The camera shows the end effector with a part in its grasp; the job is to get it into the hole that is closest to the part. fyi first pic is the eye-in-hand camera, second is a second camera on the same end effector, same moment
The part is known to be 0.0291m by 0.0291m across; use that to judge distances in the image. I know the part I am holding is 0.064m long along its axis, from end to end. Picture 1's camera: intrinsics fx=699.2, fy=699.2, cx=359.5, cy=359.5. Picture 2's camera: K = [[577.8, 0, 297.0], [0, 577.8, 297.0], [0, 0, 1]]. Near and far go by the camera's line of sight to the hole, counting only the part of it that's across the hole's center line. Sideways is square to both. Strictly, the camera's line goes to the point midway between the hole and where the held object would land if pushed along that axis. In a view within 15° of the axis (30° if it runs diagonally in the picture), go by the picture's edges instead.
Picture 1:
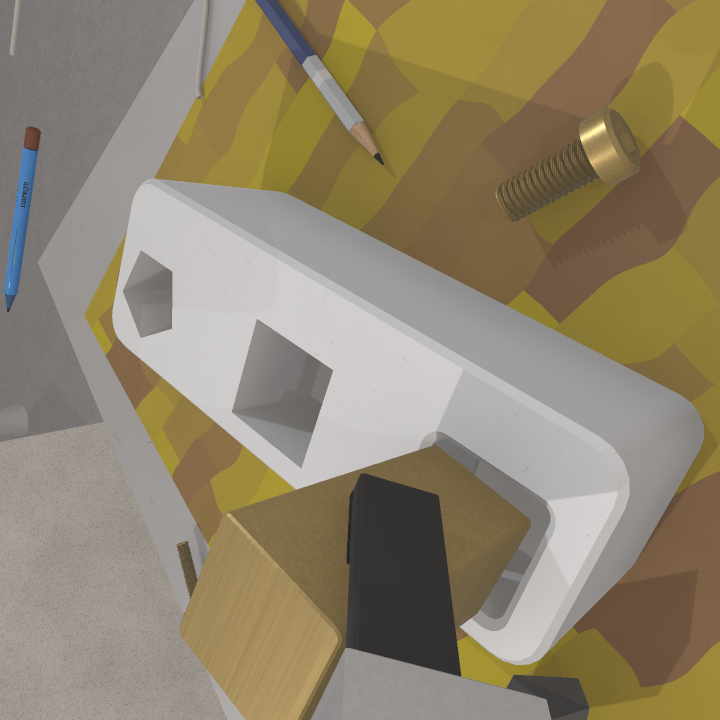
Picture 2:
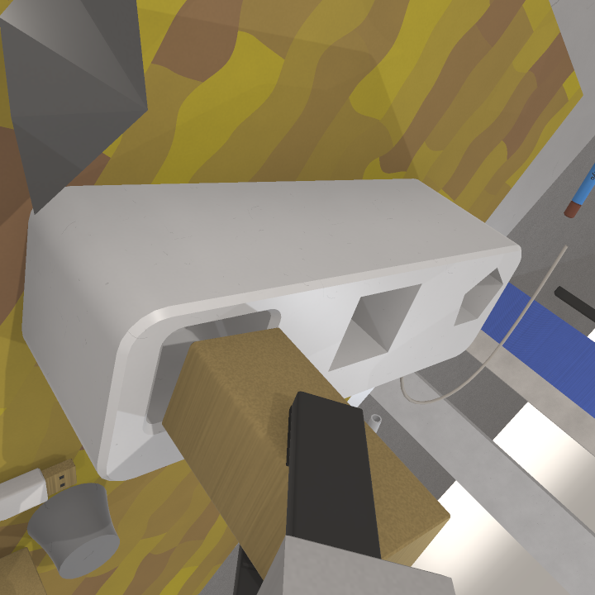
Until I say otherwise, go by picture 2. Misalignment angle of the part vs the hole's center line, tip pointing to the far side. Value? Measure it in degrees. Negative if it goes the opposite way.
-1

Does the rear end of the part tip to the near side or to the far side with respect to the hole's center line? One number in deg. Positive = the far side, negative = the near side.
1

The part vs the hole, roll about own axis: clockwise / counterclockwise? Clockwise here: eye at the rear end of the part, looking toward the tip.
clockwise

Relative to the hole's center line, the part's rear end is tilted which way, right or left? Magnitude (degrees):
left, 1°

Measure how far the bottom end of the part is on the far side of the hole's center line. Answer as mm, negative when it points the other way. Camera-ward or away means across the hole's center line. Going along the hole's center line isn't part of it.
1

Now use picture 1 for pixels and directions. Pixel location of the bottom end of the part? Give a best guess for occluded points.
(454, 528)

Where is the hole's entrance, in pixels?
(463, 529)

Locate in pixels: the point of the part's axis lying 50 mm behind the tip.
(307, 604)

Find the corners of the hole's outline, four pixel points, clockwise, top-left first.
(432, 434), (551, 514), (494, 628), (389, 542)

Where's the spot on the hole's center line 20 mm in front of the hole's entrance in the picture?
(414, 557)

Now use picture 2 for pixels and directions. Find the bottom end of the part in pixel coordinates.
(221, 374)

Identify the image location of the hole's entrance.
(213, 371)

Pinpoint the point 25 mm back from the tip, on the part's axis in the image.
(275, 443)

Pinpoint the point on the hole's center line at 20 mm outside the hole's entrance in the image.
(255, 424)

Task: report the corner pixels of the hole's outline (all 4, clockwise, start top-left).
(170, 336), (278, 313), (247, 399), (147, 432)

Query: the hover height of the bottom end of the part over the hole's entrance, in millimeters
2 mm

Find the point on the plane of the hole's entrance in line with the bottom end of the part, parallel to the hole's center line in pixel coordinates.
(218, 370)

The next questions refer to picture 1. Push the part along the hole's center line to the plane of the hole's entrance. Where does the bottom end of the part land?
(458, 526)
